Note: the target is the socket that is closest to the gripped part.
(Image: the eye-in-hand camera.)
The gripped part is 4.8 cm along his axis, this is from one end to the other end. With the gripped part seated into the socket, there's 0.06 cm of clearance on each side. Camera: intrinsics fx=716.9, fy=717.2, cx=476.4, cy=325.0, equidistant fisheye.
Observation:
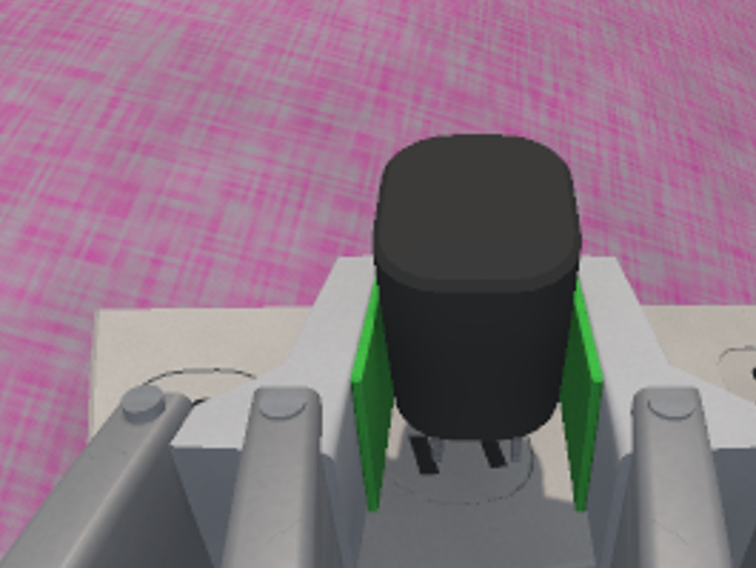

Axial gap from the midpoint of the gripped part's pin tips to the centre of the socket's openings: 5.0 mm
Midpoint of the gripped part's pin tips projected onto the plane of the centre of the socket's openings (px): [468, 438]
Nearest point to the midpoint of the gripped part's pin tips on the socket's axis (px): [457, 410]
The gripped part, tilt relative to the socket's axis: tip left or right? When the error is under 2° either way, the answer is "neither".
Right
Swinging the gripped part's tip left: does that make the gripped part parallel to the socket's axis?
Yes
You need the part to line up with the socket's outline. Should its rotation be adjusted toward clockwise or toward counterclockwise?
It should be adjusted toward counterclockwise.
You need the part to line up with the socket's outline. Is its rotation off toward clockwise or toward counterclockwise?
It's off toward clockwise.
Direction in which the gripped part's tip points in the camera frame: [0.00, 0.65, 0.76]
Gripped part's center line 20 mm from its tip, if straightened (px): [514, 340]
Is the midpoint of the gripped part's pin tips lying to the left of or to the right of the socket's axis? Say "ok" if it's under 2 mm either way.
Right
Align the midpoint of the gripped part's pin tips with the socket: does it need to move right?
No
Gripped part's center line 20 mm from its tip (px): [476, 347]
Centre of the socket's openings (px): [450, 428]
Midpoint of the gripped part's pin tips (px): [476, 421]
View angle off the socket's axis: 41.1°
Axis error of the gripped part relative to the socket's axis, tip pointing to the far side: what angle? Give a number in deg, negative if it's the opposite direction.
11.6
